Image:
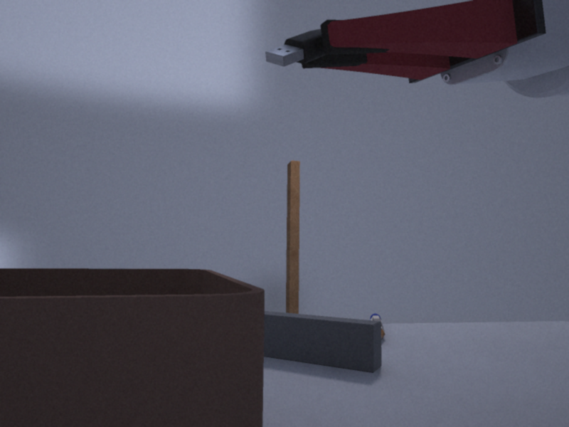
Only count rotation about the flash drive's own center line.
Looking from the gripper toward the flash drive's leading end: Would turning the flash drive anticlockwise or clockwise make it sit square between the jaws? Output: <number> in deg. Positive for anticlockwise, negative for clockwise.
-30.7
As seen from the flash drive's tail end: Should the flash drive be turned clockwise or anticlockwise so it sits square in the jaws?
Clockwise
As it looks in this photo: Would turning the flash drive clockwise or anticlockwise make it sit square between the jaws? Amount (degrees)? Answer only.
Anticlockwise, 30.7°
